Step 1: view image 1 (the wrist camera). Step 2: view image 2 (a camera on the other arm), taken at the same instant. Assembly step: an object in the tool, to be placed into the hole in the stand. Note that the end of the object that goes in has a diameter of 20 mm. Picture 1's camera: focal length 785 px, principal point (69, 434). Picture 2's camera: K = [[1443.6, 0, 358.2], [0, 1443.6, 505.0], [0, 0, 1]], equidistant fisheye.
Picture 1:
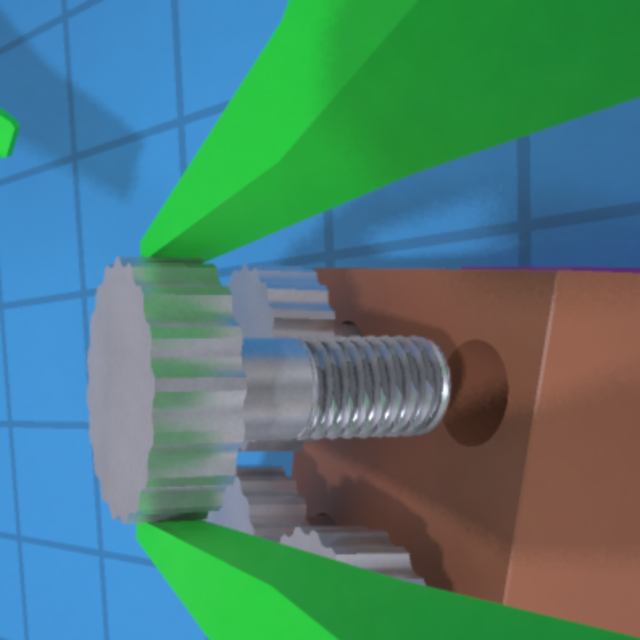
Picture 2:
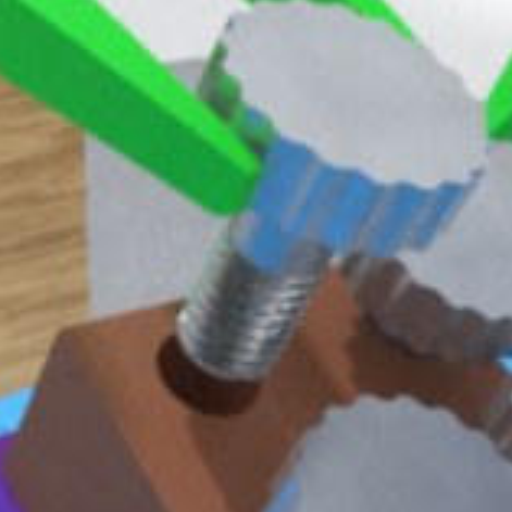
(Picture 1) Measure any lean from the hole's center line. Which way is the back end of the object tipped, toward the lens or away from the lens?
Toward the lens
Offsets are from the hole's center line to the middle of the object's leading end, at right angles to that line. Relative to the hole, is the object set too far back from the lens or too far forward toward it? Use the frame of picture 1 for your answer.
Too far back from the lens, 0.8 mm.
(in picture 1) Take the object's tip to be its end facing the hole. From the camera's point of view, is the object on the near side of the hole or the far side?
The far side.
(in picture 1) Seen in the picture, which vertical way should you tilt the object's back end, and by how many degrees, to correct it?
Up, 2°
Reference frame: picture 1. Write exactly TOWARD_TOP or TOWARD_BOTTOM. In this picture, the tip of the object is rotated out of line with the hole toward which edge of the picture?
TOWARD_TOP
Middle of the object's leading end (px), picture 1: (420, 385)
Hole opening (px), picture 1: (471, 393)
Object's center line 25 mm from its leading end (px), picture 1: (303, 388)
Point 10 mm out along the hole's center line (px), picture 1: (424, 392)
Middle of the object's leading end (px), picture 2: (225, 343)
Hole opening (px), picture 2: (209, 371)
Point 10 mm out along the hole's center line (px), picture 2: (227, 339)
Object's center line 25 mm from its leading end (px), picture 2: (274, 249)
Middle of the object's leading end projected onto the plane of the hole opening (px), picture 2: (206, 376)
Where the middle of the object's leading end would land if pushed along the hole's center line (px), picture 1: (468, 386)
